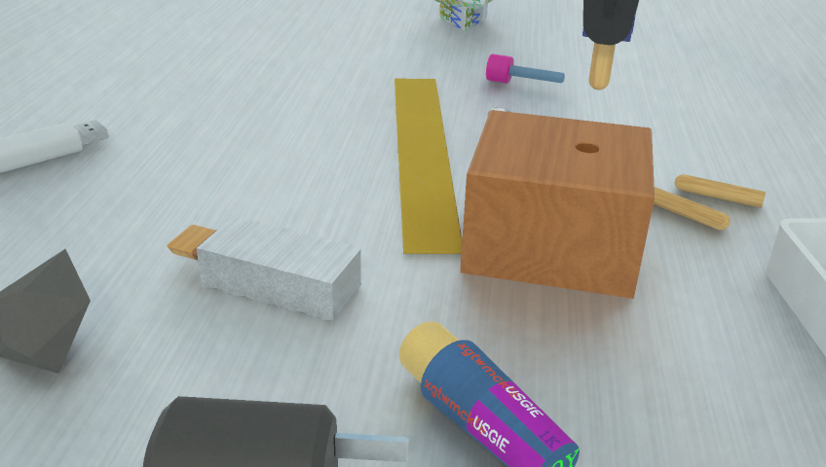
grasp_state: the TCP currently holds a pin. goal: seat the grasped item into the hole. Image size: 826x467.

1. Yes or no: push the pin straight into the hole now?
Yes. It's lined up and straight, so guide it straight in.
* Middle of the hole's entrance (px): (587, 147)
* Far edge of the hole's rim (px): (588, 142)
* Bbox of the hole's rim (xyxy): [575, 142, 599, 152]
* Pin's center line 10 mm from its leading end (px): (602, 59)
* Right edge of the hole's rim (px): (599, 148)
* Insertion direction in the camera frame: [-0.02, 0.85, 0.53]
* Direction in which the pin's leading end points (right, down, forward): [-0.03, 0.85, 0.53]
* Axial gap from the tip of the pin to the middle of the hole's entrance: 21 mm
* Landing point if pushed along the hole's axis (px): (588, 147)
